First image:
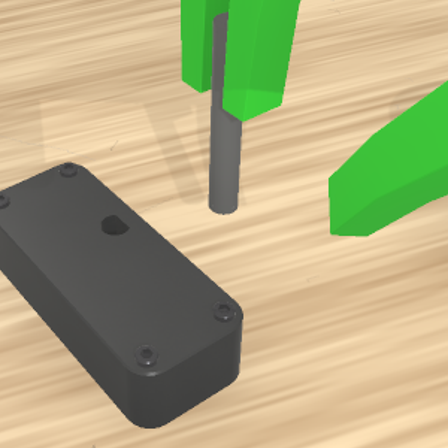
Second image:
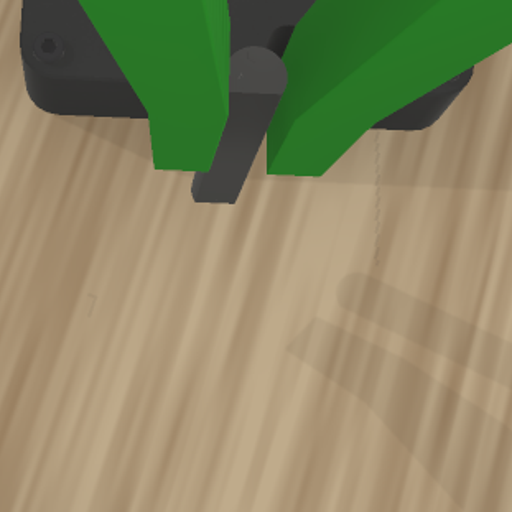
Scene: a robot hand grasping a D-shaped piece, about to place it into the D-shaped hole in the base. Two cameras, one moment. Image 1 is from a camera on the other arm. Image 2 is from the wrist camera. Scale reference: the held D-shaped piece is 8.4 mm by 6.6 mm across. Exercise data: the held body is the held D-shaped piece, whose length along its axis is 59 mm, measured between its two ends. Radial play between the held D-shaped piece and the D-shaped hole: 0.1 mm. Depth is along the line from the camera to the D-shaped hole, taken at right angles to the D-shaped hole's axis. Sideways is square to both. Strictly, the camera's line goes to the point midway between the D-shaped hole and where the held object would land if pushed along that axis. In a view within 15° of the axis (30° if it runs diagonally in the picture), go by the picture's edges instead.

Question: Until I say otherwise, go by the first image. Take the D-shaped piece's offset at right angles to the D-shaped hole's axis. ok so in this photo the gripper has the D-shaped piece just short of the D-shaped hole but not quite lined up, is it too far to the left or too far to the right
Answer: too far to the right
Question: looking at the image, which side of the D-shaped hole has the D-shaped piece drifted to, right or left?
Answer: right
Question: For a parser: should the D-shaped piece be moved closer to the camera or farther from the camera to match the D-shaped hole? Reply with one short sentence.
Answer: It should be moved closer to the camera.
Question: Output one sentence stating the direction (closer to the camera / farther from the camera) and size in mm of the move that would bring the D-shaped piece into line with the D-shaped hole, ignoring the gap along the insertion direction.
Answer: Move it 6.3 mm closer to the camera.
